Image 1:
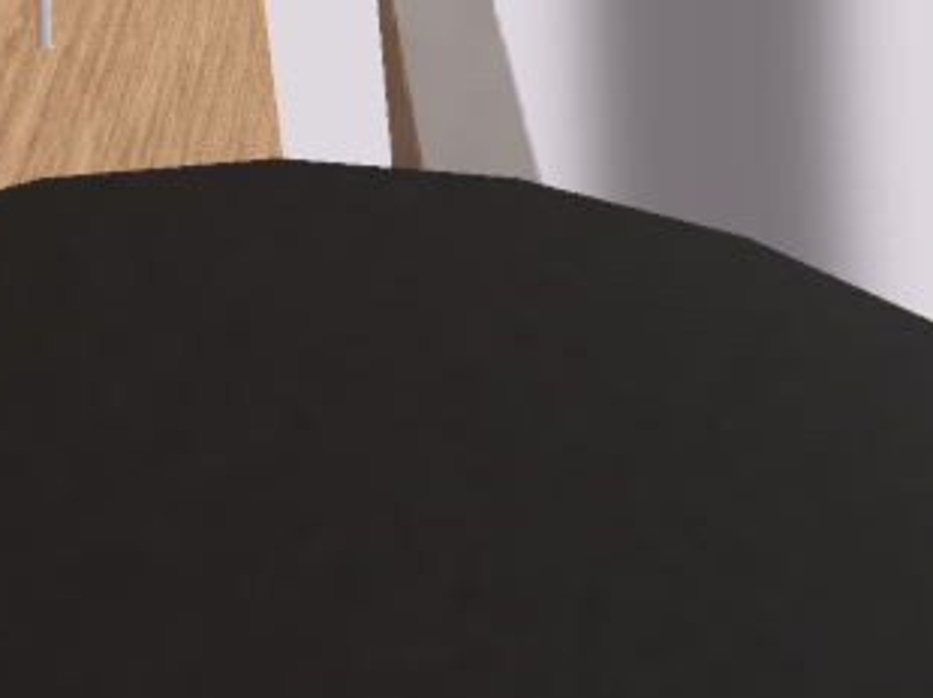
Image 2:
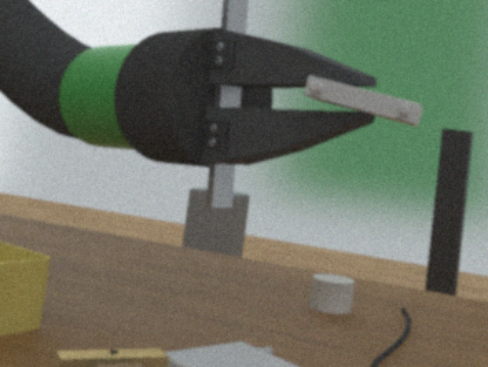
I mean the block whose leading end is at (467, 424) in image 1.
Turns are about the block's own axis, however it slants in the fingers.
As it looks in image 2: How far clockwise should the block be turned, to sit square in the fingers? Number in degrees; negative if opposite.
-11
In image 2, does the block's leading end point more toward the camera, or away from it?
Toward
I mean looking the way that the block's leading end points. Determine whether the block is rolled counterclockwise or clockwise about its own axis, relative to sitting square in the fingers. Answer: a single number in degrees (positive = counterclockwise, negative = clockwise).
+11
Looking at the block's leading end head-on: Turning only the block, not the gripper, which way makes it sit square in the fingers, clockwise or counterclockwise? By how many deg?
Counterclockwise, 11°
